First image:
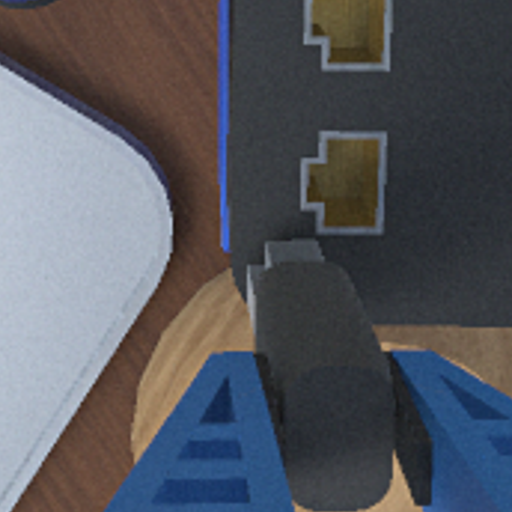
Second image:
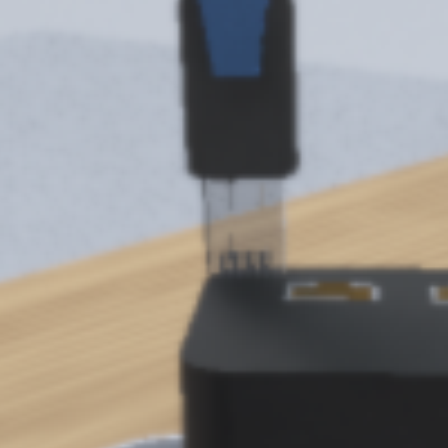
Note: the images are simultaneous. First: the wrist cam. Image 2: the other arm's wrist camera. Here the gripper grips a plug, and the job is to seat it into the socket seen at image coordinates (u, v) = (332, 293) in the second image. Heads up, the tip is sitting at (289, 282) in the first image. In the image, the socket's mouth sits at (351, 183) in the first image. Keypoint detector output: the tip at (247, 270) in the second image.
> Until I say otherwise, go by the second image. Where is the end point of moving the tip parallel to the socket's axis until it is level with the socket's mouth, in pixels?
(247, 278)
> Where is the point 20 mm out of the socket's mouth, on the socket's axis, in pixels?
(330, 156)
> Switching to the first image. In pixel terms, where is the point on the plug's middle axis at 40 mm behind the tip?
(332, 419)
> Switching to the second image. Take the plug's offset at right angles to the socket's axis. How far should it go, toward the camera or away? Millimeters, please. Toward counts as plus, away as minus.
+8.4 mm
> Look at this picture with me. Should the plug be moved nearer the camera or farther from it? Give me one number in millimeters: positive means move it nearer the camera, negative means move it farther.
+8.4 mm
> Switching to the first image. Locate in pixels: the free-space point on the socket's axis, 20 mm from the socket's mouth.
(372, 226)
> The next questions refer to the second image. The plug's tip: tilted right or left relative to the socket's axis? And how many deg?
right, 0.8 degrees
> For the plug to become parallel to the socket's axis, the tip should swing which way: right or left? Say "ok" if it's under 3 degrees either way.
ok
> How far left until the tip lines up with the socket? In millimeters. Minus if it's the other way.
-12.5
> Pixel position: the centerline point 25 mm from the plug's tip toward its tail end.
(240, 102)
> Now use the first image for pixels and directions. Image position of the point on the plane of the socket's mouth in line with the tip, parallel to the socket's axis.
(289, 279)
